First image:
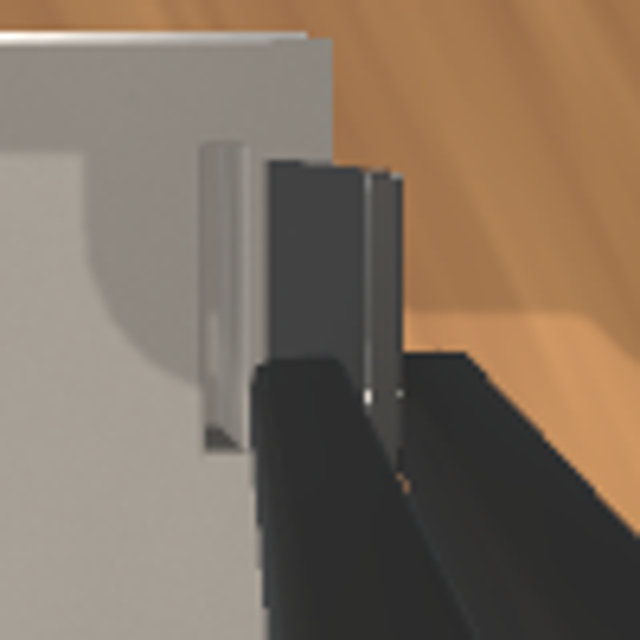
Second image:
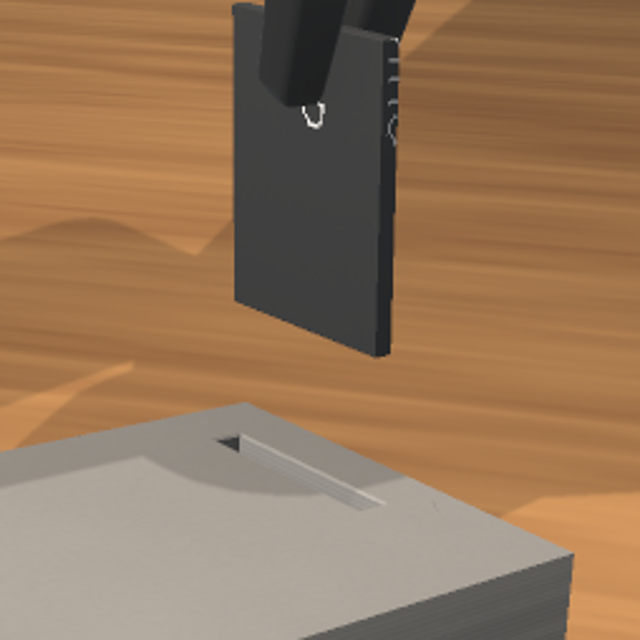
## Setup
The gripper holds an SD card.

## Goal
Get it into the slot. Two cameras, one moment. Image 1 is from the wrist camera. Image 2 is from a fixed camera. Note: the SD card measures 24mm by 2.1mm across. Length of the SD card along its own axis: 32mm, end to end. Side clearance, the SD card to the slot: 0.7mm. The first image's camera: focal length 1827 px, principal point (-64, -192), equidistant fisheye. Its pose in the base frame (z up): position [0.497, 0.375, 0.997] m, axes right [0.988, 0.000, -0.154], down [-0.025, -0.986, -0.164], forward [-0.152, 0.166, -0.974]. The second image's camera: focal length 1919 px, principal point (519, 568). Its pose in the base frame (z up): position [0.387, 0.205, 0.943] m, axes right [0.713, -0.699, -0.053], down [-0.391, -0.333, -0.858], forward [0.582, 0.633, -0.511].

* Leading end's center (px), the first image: (280, 322)
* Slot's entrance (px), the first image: (226, 300)
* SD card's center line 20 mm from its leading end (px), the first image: (339, 356)
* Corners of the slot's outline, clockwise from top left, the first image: (204, 147), (247, 146), (246, 450), (204, 452)
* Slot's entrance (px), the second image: (297, 470)
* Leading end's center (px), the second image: (309, 327)
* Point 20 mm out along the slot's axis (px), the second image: (304, 292)
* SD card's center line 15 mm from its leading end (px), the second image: (311, 188)
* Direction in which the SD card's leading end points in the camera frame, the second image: [-0.06, 0.91, 0.41]
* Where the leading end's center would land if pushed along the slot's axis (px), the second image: (304, 468)
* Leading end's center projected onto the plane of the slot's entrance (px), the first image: (237, 301)

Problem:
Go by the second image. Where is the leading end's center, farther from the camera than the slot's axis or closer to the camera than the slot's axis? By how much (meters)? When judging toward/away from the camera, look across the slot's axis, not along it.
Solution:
0.0005 m farther

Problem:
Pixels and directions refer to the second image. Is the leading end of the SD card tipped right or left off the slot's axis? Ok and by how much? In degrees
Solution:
2° right

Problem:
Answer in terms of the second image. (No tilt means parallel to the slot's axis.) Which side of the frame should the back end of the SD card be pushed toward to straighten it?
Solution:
Right
